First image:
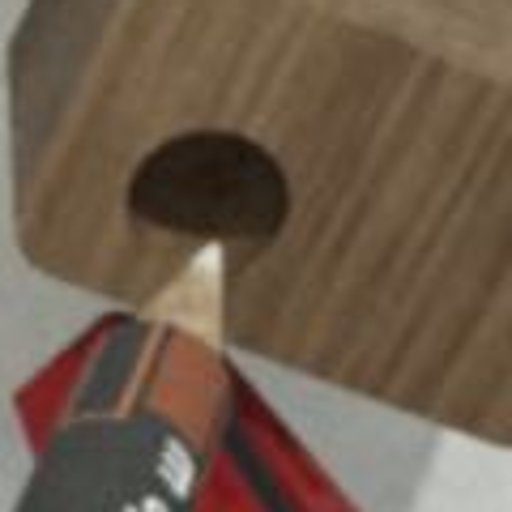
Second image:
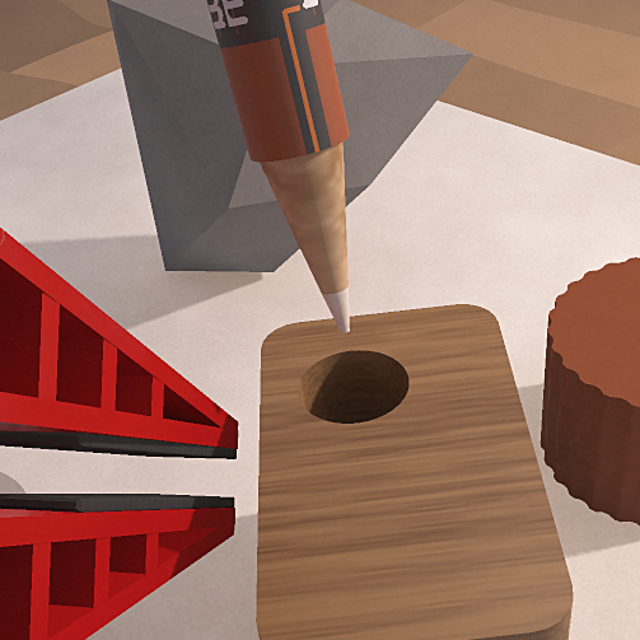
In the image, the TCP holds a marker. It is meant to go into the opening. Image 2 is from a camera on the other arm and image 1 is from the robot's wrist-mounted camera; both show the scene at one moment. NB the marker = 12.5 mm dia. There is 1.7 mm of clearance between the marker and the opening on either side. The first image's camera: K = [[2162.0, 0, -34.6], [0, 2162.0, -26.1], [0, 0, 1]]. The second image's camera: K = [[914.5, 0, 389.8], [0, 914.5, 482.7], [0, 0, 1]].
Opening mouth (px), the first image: (207, 203)
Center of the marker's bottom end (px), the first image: (213, 250)
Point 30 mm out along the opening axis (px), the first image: (244, 371)
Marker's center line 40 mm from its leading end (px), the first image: (114, 491)
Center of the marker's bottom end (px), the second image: (345, 331)
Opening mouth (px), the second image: (353, 385)
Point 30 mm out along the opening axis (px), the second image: (327, 193)
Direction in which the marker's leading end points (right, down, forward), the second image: [0.20, 0.84, 0.50]
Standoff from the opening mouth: 9.3 mm
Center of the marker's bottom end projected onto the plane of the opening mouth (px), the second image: (352, 383)
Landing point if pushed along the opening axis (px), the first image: (202, 203)

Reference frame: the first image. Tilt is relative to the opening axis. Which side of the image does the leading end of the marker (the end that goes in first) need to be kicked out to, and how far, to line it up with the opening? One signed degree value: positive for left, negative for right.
16°

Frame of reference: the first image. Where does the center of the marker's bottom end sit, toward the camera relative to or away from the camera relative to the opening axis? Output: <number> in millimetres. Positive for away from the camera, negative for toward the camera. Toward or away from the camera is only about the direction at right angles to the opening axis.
-0.1

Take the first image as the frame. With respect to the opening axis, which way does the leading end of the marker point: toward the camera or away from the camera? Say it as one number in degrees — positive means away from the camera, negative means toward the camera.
+5

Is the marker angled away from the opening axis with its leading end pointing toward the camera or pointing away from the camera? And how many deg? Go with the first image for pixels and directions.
Away, 5°
